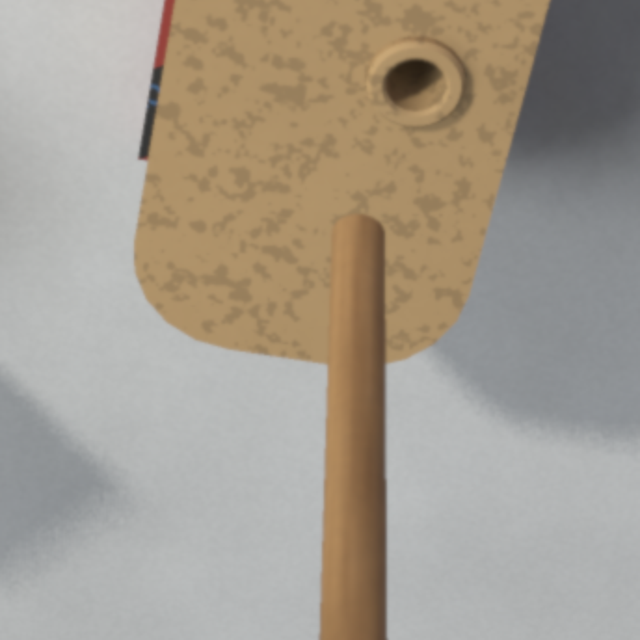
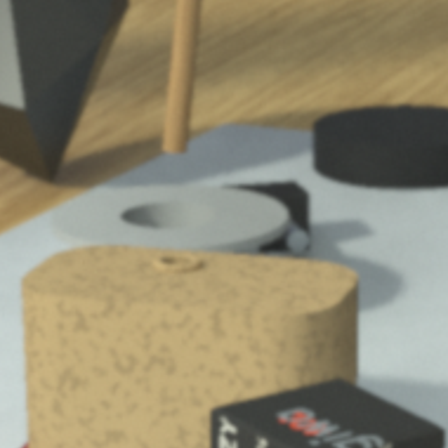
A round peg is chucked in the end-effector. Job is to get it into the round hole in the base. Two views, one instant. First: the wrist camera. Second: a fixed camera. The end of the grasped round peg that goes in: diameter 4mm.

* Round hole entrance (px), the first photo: (416, 87)
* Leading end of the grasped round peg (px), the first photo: (358, 234)
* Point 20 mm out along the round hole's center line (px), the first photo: (424, 224)
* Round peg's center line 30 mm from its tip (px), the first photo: (354, 565)
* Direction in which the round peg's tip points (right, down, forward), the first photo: [0.01, -0.55, 0.84]
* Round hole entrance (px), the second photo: (177, 259)
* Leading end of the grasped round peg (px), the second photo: (175, 149)
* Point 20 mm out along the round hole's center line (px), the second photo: (175, 144)
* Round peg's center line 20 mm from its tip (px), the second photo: (186, 30)
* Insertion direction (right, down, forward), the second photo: [0.02, 0.95, 0.30]
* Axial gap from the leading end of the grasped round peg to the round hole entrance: 20 mm
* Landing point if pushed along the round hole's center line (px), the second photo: (177, 268)
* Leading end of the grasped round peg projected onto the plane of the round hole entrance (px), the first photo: (357, 94)
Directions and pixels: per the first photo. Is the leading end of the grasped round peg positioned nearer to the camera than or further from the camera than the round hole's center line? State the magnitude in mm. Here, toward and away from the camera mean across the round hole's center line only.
Further, 1 mm
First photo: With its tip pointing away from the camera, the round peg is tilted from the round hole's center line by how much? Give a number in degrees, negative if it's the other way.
-6.6
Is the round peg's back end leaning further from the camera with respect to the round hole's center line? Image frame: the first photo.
Yes
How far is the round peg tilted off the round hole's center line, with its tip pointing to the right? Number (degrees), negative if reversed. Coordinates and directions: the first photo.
0.9
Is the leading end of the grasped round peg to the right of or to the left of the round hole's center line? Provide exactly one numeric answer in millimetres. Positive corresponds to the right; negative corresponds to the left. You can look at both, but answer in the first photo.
-5
